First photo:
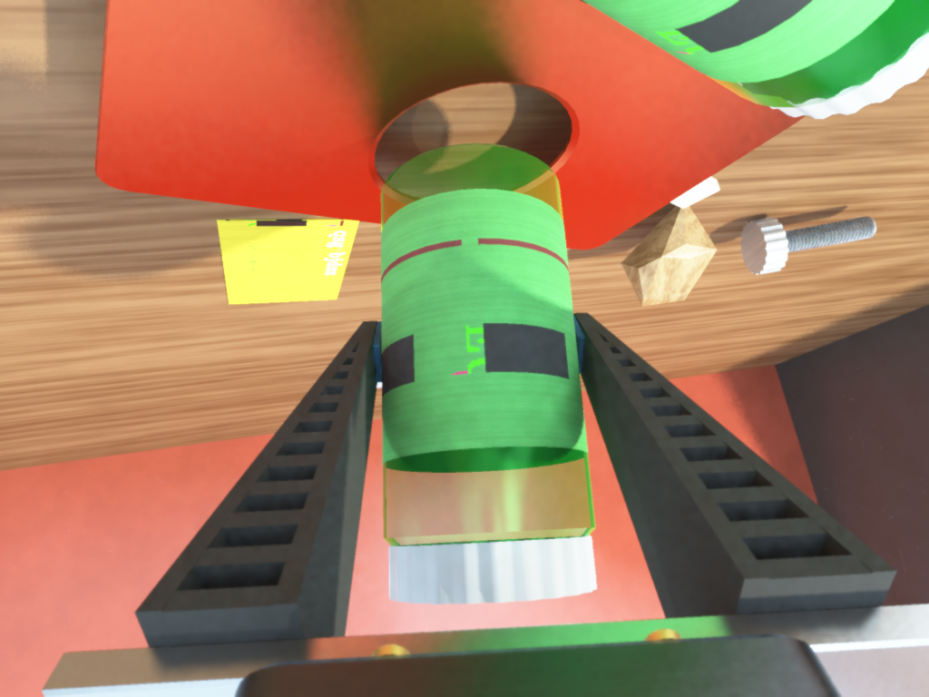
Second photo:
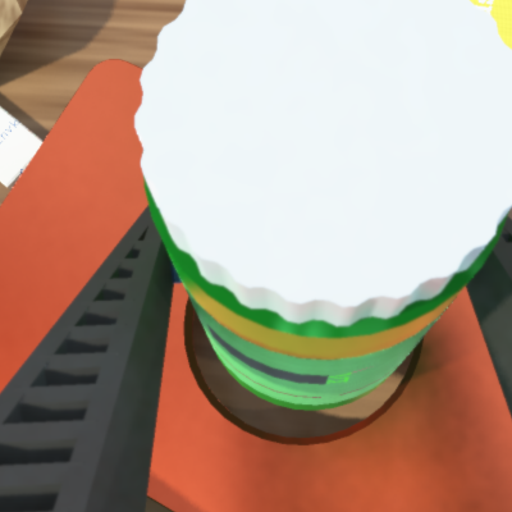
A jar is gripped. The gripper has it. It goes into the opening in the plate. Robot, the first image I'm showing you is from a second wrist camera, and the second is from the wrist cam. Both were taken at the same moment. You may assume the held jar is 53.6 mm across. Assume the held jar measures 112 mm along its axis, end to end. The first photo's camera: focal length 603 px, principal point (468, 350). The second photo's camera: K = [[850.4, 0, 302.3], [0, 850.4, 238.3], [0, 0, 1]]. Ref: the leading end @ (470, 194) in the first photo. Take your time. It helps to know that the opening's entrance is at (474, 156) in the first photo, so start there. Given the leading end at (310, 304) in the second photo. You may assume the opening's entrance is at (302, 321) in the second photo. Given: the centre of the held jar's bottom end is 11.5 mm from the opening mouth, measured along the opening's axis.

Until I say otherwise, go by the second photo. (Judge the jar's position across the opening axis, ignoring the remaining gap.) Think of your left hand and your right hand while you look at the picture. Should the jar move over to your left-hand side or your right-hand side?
It should move over to the left-hand side.
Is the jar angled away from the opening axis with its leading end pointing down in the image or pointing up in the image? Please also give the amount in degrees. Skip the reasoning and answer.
Up, 1°
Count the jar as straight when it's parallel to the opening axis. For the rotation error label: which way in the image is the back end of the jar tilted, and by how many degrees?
Right, 7°
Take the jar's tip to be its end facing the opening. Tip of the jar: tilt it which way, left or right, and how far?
7° to the right
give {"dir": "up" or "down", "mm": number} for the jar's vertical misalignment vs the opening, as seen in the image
{"dir": "up", "mm": 1.6}
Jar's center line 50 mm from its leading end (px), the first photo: (478, 352)
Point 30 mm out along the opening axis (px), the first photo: (492, 245)
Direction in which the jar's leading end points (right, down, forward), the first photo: [-0.05, -0.96, 0.29]
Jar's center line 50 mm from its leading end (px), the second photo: (317, 248)
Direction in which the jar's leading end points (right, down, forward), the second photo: [-0.02, 0.29, 0.96]
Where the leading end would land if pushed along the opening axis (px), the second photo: (314, 314)
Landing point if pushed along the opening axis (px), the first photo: (463, 160)
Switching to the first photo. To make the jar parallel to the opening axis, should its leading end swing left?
Yes
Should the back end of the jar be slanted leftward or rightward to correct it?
It should be slanted rightward.
